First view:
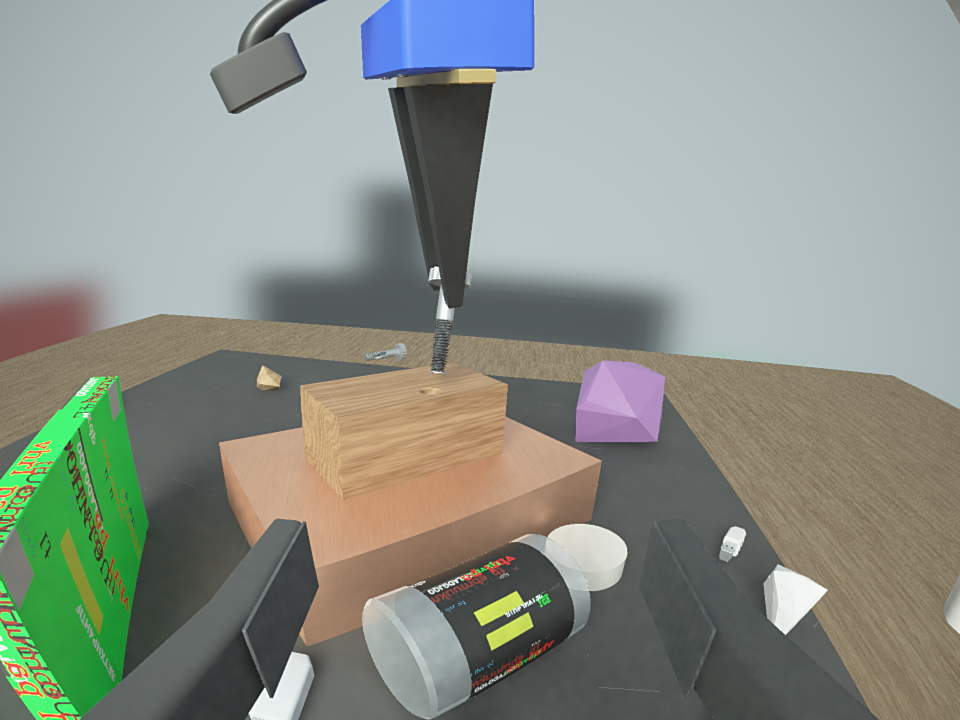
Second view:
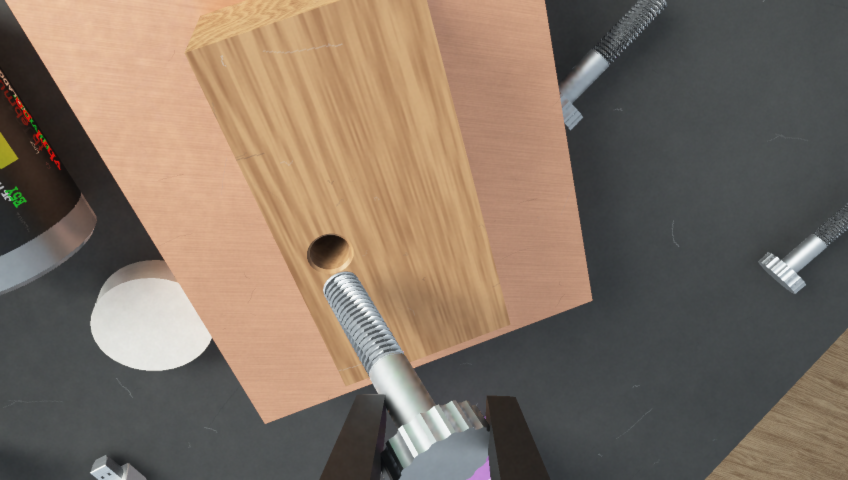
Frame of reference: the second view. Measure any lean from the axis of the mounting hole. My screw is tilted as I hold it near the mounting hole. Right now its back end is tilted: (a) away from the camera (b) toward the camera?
a

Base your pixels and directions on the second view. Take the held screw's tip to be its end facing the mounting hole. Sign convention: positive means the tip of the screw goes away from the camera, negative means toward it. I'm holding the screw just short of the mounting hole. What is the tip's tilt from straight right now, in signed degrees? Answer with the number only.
-12.7

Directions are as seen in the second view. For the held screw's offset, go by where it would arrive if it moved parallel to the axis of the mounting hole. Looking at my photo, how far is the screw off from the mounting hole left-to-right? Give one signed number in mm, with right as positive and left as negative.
+0.9 mm

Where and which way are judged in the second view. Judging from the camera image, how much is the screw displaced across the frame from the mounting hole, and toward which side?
0.9 mm toward the right

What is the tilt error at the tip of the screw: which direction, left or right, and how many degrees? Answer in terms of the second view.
Left, 13.6°

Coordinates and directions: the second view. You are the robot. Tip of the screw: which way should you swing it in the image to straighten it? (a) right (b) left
a

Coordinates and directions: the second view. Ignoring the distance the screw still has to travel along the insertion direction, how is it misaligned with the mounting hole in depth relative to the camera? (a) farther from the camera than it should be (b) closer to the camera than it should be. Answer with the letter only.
a

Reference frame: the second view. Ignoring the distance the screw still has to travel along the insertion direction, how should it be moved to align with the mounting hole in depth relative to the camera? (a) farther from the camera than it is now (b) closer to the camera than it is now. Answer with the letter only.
b
